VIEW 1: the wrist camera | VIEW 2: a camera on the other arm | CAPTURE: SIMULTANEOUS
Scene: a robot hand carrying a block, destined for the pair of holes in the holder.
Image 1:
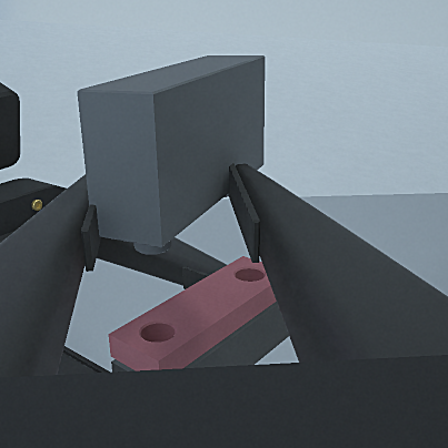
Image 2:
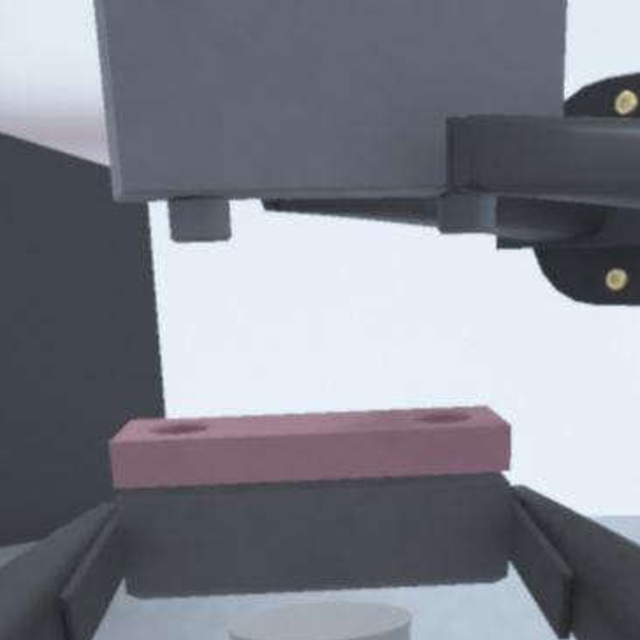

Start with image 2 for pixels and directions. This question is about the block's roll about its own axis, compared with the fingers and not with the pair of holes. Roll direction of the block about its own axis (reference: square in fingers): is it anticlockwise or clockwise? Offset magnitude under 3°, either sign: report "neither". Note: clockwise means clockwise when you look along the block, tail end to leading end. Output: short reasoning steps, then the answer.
Across its leading end, its midline runs from (171, 243) to (491, 232)
Square in the fingers, that would run from (207, 240) to (441, 235)
So it's rolled about 29° clockwise
Final answer: Clockwise

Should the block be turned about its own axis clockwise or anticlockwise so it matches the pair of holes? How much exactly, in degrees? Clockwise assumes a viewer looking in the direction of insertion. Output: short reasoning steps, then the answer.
Across its leading end, its midline runs from (171, 243) to (491, 232)
Matched to the pair of holes, that would run from (172, 244) to (505, 231)
So it's rolled about 15° anticlockwise
Final answer: Clockwise, 15°

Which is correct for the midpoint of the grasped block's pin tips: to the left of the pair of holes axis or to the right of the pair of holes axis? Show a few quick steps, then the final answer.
Leading end at (339, 237), pair of holes at (310, 422)
Gap along the axis ≈ 27.8 mm
Pushed straight in, it lands at (345, 421)
Its miss has a component of 34.7 px to the right
Scale that way ≈ 6.28 px/mm
Offset = 34.7 / 6.28 = 5.5 mm
Final answer: Right

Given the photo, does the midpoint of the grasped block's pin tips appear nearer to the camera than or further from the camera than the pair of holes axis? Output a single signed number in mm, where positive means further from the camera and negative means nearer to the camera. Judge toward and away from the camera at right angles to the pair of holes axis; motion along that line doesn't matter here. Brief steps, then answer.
Image 2: leading end at (339, 237), pair of holes at (310, 422)
Image 1: leading end at (191, 217), pair of holes at (207, 300)
Let g be the gap along the axis, d the offset away from image 2's camera, and s the offset to the right in image 2
s ≈ 5.5 mm
In image 2 it looks 27.3 mm out along the axis: 0.98 g + 0.18 d = 27.3
In image 1 it looks -3.6 mm across the axis (right is positive): 0.75 d - 0.66 s = -3.6
Solving: g = 27.8 mm, d = 0.0 mm
Final answer: 0.0

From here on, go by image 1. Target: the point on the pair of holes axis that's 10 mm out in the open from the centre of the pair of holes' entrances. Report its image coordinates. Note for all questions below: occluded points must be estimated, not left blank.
(206, 269)

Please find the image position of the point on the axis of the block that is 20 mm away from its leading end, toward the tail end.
(189, 144)

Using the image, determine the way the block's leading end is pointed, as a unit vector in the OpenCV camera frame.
[0.05, 0.93, 0.36]

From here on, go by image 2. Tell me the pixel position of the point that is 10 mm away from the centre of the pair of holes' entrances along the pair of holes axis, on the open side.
(308, 358)

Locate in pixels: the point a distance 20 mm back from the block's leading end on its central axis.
(334, 91)

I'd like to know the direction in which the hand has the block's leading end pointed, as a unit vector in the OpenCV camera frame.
[0.04, 0.95, 0.29]

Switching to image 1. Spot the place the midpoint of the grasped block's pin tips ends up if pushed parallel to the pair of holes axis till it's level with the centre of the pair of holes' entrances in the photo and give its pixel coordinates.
(195, 307)

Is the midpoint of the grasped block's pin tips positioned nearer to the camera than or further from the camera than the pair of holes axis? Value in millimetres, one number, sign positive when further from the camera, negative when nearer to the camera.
-4.2
